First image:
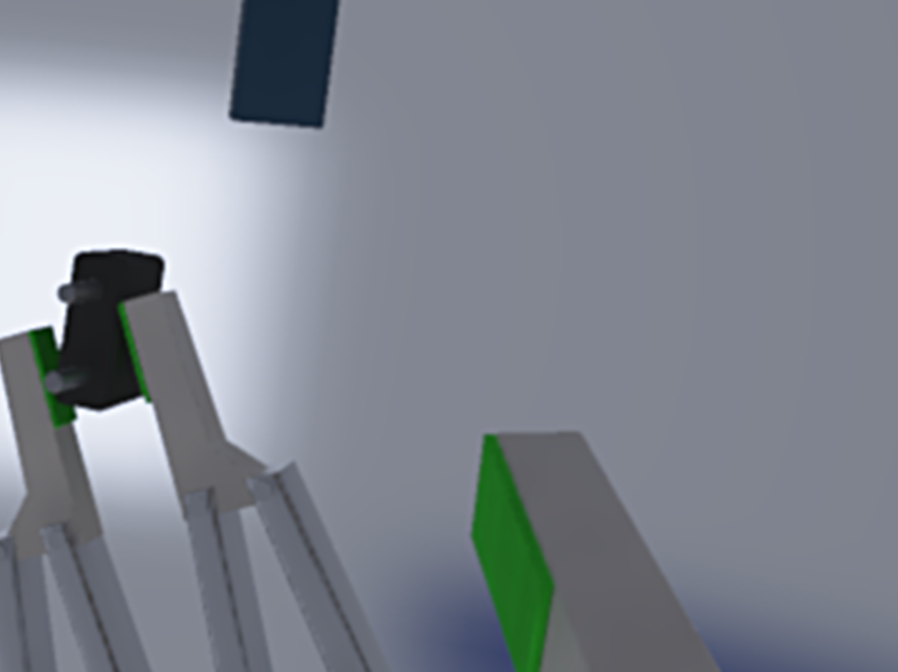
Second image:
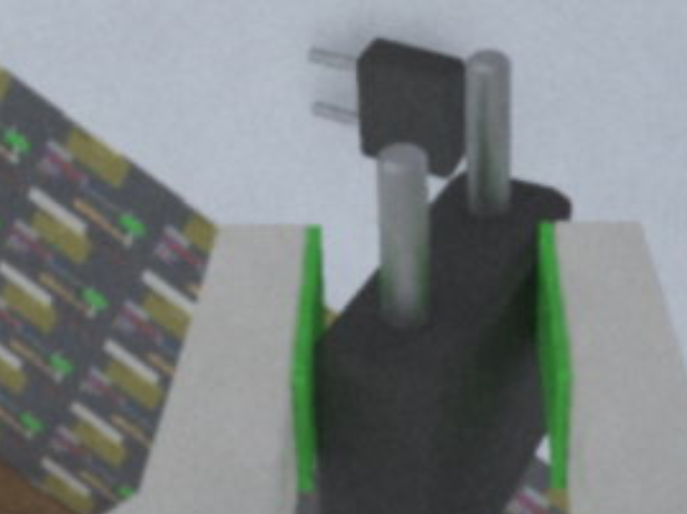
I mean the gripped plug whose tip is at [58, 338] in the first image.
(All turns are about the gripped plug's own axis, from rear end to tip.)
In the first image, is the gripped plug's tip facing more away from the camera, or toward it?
toward
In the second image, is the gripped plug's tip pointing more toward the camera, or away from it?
toward
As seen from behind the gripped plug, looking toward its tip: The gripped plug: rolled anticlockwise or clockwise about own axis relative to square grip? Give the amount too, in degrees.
25° anticlockwise
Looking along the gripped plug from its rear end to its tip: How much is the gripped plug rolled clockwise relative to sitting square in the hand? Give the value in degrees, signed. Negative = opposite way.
-25
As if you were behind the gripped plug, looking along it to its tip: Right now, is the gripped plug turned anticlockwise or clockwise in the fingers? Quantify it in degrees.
25° anticlockwise
